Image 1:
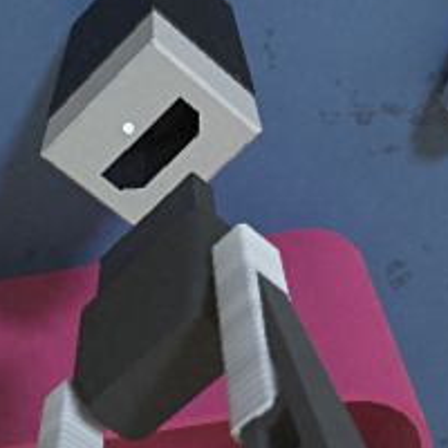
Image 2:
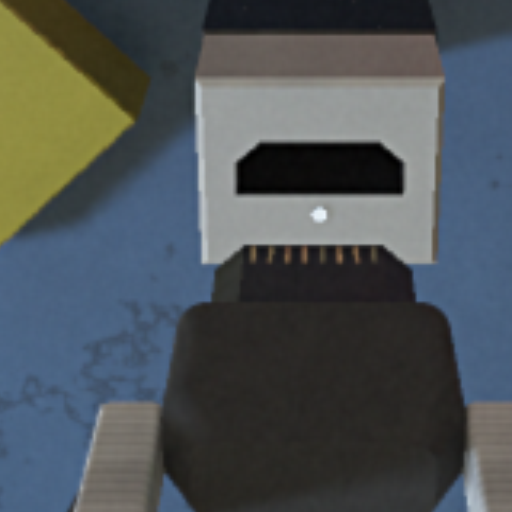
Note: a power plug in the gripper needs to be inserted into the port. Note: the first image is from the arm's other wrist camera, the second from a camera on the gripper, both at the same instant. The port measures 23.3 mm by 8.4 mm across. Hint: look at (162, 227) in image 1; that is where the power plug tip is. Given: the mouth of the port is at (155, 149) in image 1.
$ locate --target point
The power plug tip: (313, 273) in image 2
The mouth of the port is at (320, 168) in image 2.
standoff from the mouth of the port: 29 mm
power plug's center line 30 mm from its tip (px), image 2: (313, 442)
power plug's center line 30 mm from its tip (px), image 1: (164, 350)
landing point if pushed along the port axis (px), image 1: (161, 148)

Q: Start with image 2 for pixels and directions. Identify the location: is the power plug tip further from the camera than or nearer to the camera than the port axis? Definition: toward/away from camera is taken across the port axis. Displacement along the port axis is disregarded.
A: nearer

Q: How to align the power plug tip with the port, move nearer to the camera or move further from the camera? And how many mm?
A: further, 1 mm
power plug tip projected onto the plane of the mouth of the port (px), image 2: (313, 163)
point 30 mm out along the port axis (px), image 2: (321, 285)
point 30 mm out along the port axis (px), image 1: (155, 233)

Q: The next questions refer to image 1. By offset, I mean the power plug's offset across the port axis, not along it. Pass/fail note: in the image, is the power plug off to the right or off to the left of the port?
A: Off to the right

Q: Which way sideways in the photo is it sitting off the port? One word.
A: right
